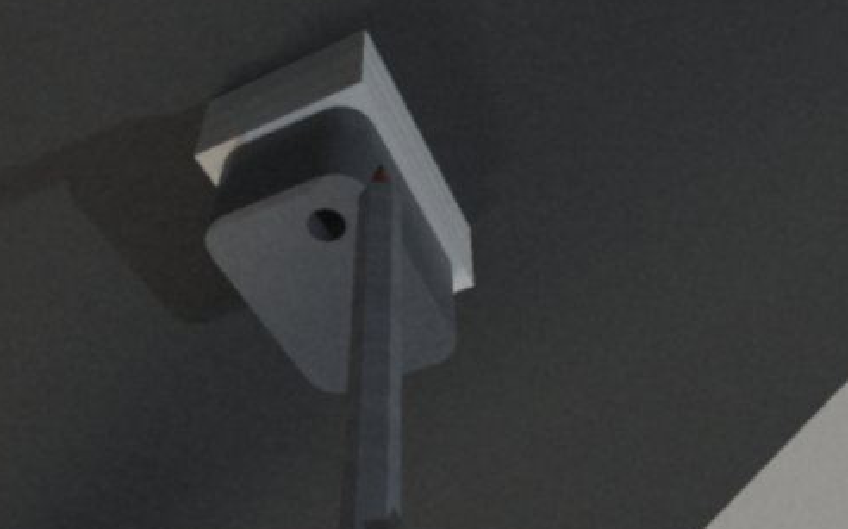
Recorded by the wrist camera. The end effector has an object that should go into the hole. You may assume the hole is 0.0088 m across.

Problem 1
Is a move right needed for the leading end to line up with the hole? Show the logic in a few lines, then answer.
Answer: Leading end at (381, 166), hole at (326, 225)
Gap along the axis ≈ 7.6 mm
Pushed straight in, it lands at (381, 144)
Its miss has a component of 50.0 px right
Scale that way ≈ 4.82 px/mm
Offset = 50.0 / 4.82 = 10.4 mm
=> No
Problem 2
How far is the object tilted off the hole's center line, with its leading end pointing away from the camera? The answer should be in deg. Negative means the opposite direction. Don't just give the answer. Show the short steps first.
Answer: Leading end at (381, 166)
50 mm back along its center line: (375, 346)
If it were straight, that would be at (375, 346)
The difference has a component of 0.0 px farther from the camera
At about 4.49 px/mm, that's 0.0 / 4.49 = 0.0 mm
Its back end leans asin(0.0 / 50) = 0° that way
=> 0
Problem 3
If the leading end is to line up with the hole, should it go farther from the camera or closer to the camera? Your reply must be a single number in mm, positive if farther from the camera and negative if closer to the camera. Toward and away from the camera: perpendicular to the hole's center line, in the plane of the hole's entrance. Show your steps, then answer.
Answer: Leading end at (381, 166), hole at (326, 225)
Gap along the axis ≈ 7.6 mm
Pushed straight in, it lands at (381, 144)
Its miss has a component of 84.3 px closer to the camera
Scale that way ≈ 4.01 px/mm
Offset = 84.3 / 4.01 = 21.0 mm
=> +21.0
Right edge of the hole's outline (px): (346, 226)
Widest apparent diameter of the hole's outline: 41 px
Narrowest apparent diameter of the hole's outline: 33 px
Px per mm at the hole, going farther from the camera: 3.7
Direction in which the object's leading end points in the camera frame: [0.03, -0.73, 0.69]
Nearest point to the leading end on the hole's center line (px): (324, 247)
